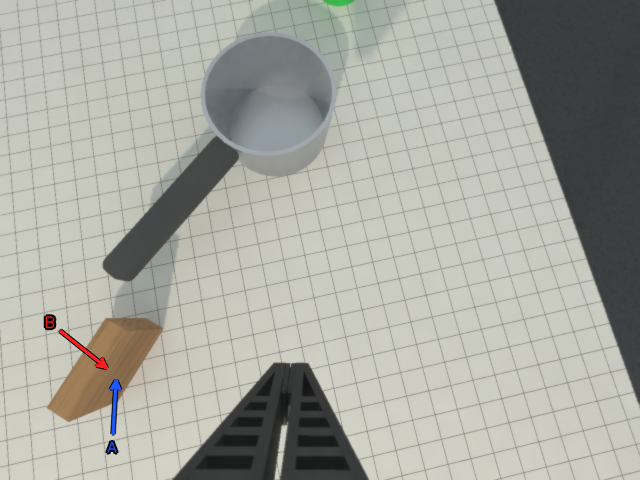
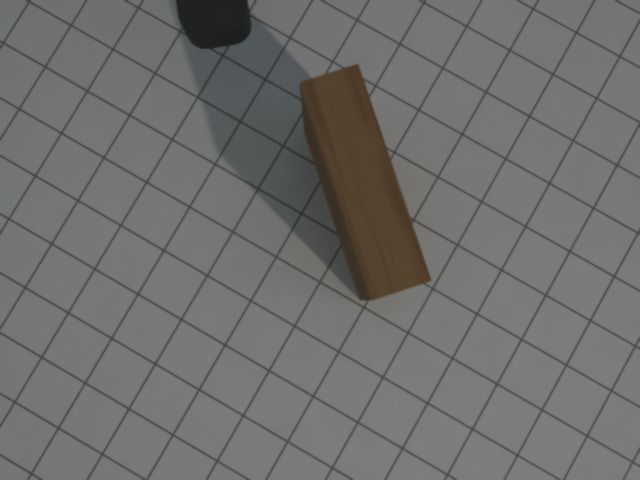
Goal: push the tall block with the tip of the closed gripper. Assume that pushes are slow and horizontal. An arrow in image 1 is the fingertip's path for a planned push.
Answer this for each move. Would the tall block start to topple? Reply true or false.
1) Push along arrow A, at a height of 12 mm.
false
